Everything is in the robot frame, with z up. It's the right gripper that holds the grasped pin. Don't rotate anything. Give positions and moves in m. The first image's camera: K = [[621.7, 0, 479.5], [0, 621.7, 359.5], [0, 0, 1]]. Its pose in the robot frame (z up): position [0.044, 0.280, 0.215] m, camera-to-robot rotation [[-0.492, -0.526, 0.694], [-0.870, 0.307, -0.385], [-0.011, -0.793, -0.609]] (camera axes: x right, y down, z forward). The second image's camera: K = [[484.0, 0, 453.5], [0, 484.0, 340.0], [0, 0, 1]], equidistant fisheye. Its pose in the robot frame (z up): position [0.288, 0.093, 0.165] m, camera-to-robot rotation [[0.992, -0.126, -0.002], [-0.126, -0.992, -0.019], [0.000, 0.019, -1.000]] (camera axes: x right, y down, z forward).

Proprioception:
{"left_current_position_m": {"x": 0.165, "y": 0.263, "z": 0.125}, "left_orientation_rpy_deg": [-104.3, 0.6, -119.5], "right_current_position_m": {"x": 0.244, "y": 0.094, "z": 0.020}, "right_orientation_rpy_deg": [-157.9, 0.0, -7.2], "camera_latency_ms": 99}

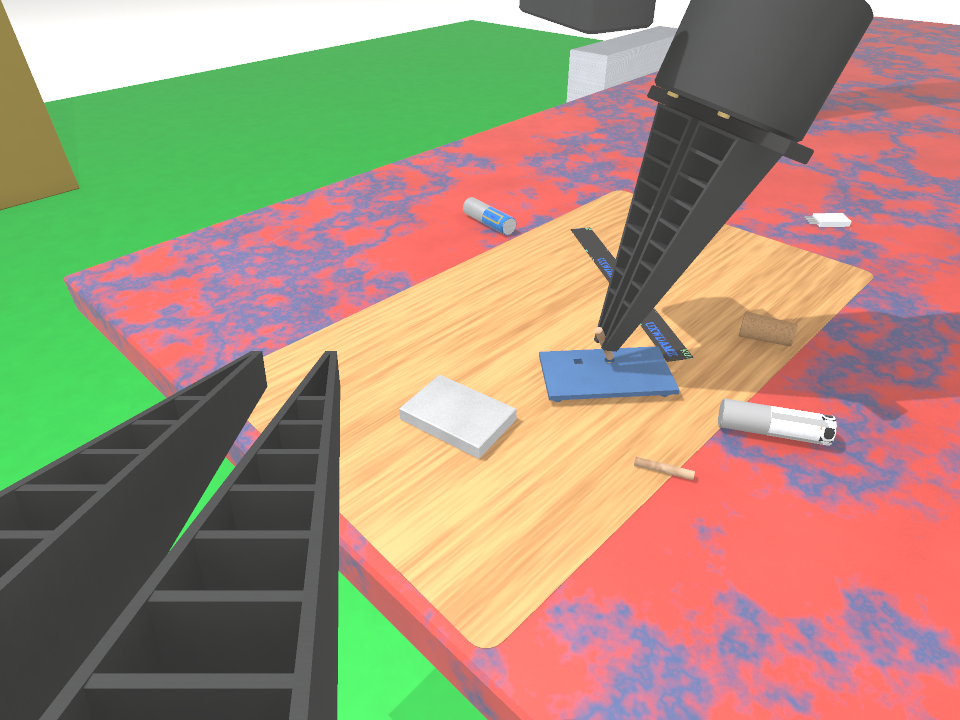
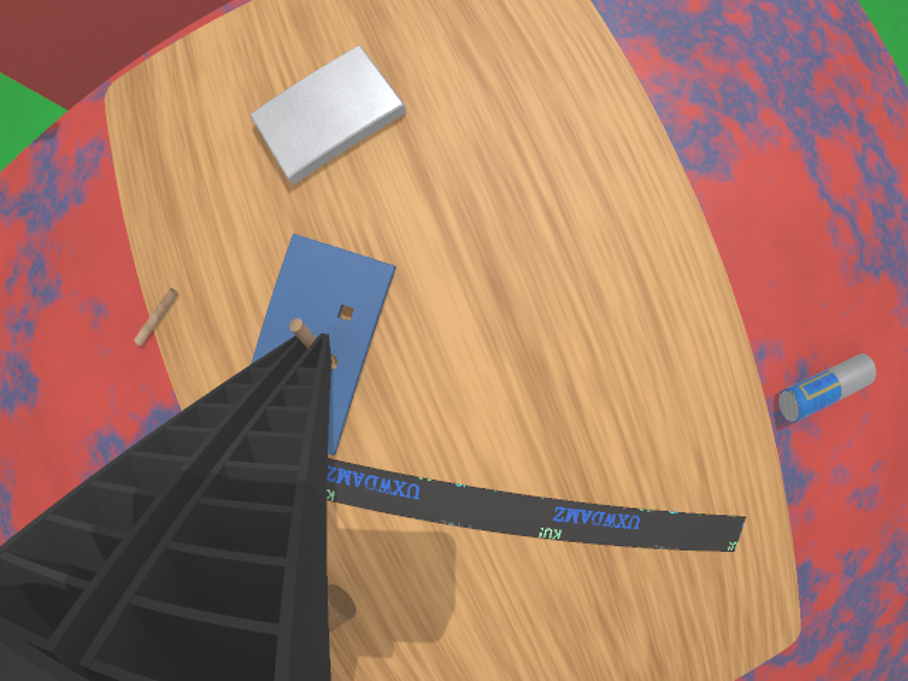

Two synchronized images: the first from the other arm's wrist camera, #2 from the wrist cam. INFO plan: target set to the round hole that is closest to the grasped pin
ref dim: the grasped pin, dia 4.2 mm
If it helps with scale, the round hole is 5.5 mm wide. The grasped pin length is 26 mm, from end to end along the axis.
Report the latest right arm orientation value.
[-157.9, 0.0, -7.2]
